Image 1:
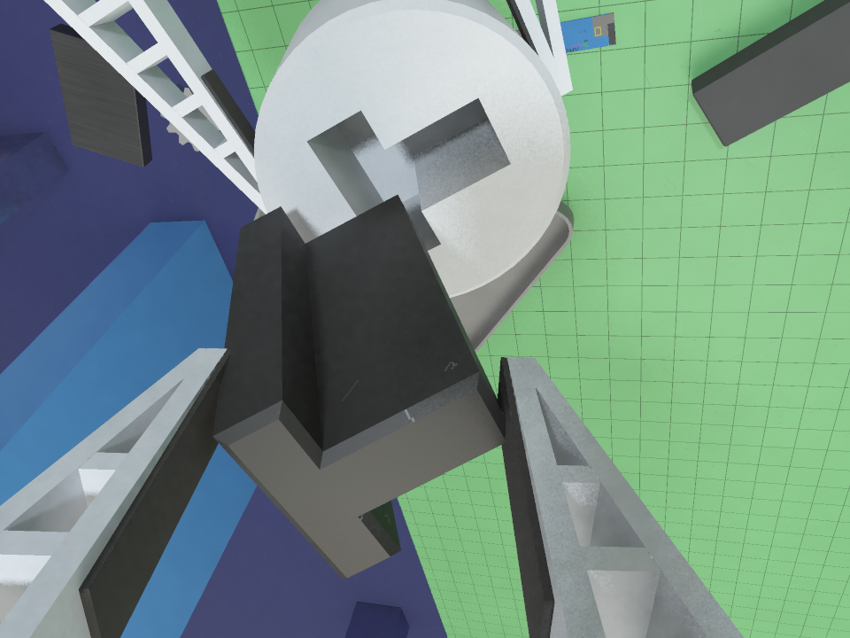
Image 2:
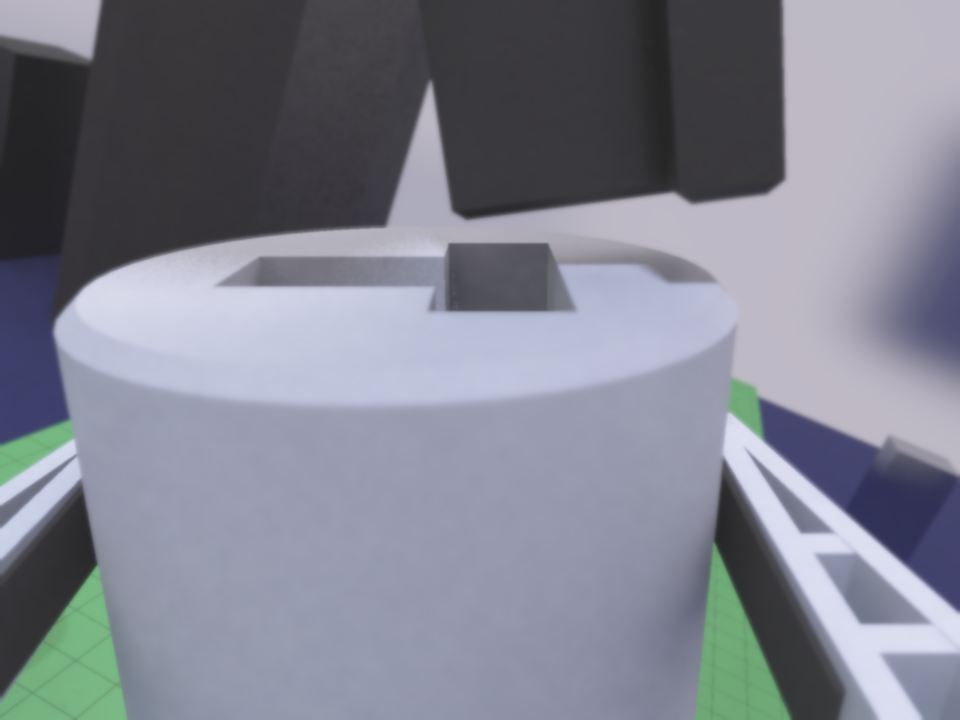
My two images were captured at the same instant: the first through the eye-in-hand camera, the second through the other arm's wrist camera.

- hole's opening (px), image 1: (421, 171)
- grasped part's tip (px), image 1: (345, 250)
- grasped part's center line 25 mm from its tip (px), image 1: (358, 311)
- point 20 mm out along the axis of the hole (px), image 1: (428, 214)
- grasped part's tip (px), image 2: (597, 196)
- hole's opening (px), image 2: (398, 270)
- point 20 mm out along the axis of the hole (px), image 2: (390, 55)
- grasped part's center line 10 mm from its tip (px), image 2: (587, 94)
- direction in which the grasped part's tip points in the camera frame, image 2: [0.14, 0.94, 0.31]
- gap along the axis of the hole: 6.8 mm
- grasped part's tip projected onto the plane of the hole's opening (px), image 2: (594, 261)
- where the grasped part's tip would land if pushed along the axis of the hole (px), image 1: (346, 235)

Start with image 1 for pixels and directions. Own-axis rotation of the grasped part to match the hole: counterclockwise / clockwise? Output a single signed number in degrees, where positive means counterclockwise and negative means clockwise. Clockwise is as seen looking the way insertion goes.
3

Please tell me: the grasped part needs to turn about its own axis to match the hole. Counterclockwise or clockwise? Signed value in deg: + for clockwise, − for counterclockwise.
-3

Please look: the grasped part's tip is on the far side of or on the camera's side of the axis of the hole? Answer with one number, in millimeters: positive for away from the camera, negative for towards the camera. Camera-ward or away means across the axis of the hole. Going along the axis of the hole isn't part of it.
13.6

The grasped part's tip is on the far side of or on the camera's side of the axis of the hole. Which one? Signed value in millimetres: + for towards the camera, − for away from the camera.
-13.6

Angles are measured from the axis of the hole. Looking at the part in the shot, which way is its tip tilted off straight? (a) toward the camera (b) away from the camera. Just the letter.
b

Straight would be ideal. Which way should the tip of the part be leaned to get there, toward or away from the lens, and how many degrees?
Toward the lens, 4°

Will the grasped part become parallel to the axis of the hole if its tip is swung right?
yes

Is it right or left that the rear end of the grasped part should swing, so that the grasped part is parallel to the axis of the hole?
left

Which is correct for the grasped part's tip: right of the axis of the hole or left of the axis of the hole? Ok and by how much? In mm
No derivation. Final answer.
15.6 mm left

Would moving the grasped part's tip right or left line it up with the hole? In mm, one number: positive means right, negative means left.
15.6

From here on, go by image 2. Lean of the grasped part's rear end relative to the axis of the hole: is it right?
no
